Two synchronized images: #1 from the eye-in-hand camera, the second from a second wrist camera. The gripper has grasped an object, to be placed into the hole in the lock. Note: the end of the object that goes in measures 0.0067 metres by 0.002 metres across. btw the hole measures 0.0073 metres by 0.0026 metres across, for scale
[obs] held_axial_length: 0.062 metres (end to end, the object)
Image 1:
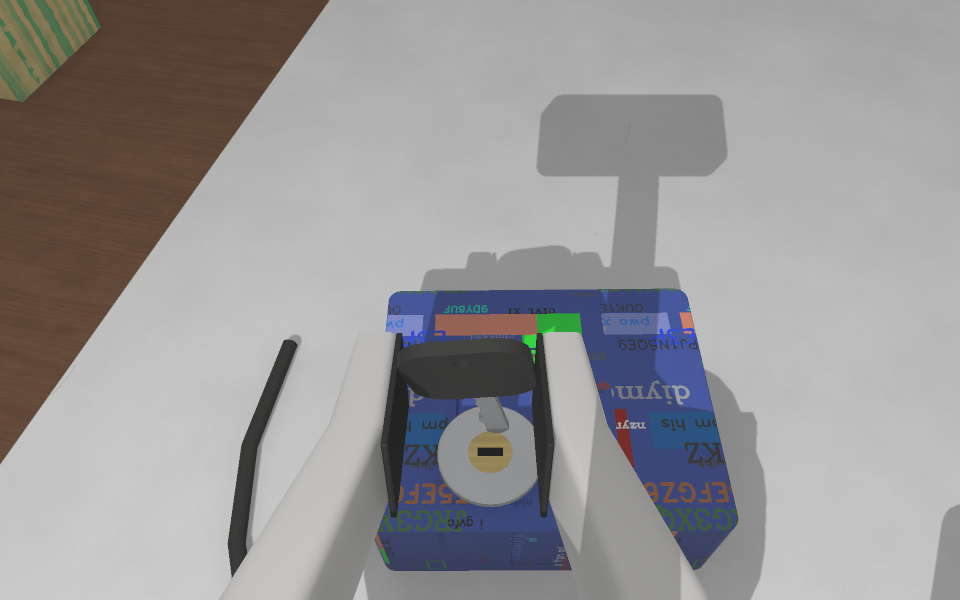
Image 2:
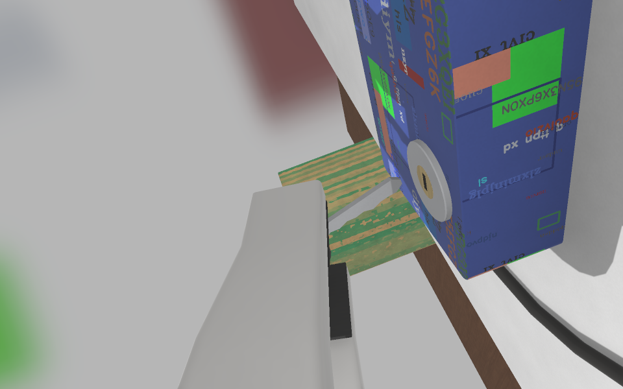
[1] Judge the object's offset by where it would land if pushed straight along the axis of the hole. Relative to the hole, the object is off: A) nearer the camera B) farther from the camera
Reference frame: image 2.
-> B

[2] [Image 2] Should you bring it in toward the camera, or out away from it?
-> In toward the camera

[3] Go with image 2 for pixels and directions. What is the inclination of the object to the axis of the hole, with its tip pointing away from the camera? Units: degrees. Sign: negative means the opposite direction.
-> 3.2

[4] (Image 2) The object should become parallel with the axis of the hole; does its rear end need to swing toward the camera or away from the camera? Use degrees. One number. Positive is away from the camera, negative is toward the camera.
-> 3.2

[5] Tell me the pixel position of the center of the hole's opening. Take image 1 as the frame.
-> (490, 451)

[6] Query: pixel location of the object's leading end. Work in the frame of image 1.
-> (498, 429)

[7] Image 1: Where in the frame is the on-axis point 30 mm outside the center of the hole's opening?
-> (489, 401)

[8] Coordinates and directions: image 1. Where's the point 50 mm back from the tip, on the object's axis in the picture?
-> (467, 367)

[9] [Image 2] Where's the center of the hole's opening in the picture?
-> (424, 182)

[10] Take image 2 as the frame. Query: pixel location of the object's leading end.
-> (399, 180)

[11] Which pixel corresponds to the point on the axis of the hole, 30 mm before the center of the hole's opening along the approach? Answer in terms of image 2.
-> (345, 212)

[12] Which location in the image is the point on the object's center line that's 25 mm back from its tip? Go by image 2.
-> (341, 219)

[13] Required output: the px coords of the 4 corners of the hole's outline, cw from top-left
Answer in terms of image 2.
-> (422, 172), (425, 176), (427, 191), (424, 187)

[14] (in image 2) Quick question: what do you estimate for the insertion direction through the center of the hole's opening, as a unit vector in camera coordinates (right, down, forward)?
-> [0.94, -0.35, 0.03]

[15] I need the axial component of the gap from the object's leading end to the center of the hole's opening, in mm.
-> 8 mm

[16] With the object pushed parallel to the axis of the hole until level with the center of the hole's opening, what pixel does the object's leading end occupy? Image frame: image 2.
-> (420, 172)

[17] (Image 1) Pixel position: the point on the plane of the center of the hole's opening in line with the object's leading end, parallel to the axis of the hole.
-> (497, 441)
